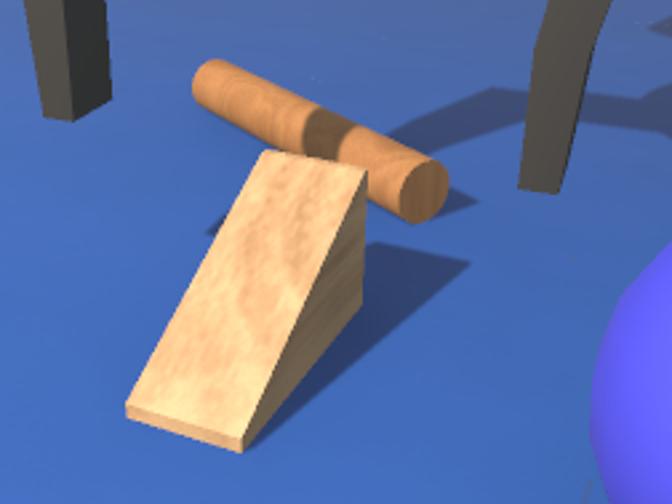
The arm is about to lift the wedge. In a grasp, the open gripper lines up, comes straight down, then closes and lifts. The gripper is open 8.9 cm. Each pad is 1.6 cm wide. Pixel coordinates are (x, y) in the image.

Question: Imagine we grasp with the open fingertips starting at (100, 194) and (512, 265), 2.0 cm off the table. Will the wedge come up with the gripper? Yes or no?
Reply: Yes
